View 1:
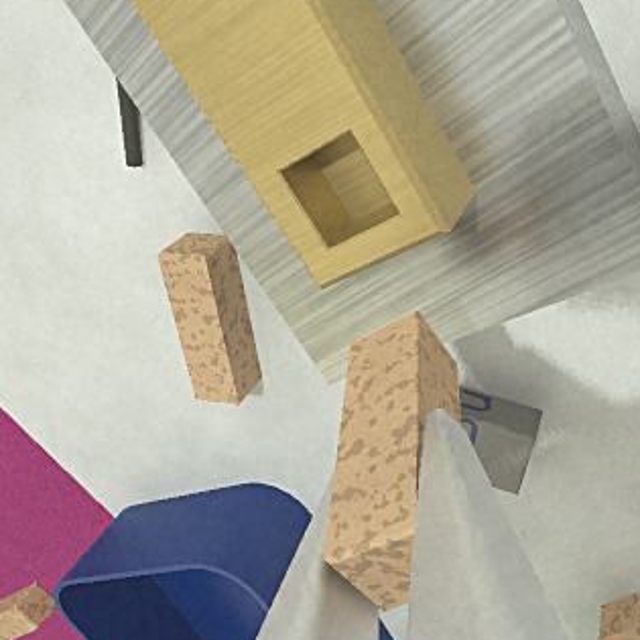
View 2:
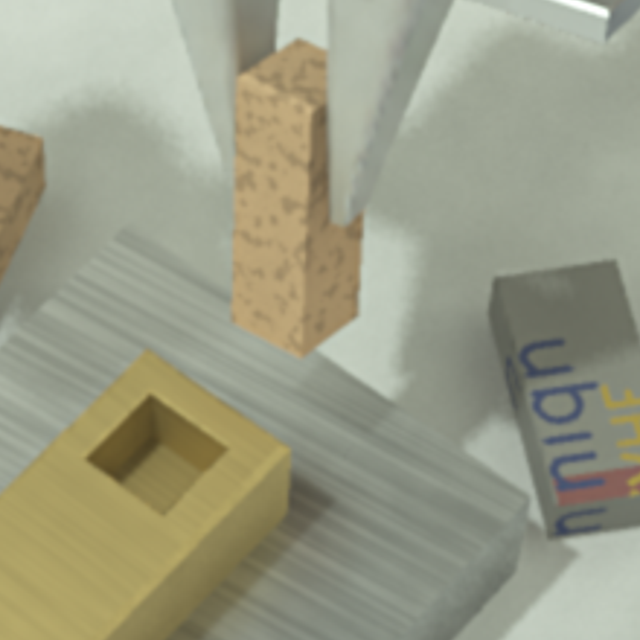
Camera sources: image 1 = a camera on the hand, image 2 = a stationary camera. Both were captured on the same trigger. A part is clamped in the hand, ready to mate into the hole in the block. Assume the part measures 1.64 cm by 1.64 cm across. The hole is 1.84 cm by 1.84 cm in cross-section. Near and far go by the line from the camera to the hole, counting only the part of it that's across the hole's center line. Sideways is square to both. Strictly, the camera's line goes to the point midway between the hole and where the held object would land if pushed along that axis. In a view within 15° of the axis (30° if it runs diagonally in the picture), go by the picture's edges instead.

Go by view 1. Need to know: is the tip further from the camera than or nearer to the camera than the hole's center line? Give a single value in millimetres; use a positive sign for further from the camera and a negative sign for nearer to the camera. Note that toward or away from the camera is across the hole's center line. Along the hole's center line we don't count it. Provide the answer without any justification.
17.3

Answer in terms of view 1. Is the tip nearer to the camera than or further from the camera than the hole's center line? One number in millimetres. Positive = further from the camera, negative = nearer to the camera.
17.3

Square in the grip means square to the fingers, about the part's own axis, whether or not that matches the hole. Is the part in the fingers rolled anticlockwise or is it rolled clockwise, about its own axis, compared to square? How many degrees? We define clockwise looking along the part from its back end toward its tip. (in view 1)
8° clockwise

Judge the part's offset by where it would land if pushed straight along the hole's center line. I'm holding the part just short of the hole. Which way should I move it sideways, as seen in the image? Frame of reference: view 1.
Left.

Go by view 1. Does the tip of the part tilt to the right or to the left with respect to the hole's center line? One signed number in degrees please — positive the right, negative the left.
-17

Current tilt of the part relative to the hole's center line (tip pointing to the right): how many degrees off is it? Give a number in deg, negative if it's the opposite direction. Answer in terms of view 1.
-17
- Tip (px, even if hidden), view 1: (404, 351)
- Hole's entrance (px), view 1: (338, 193)
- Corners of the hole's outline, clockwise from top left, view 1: (278, 172), (349, 131), (398, 215), (328, 249)
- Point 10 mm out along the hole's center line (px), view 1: (318, 212)
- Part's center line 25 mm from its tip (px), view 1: (402, 436)
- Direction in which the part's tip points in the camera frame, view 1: [0.00, -0.61, 0.79]
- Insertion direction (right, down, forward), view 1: [0.29, -0.51, 0.81]
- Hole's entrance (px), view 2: (156, 451)
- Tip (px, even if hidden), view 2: (294, 323)
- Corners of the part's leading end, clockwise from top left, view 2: (238, 325), (289, 288), (351, 320), (300, 358)
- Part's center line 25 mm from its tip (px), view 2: (299, 210)
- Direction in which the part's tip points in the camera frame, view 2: [0.05, 0.71, 0.70]
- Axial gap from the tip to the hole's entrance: 5.0 mm
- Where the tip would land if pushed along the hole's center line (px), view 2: (293, 338)
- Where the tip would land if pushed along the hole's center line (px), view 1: (411, 339)

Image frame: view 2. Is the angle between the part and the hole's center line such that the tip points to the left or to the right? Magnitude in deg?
1° right

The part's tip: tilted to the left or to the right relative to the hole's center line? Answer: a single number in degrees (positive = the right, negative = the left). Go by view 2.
1

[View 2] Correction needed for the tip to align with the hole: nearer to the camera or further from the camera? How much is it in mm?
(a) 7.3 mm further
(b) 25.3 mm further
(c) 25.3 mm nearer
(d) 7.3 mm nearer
c
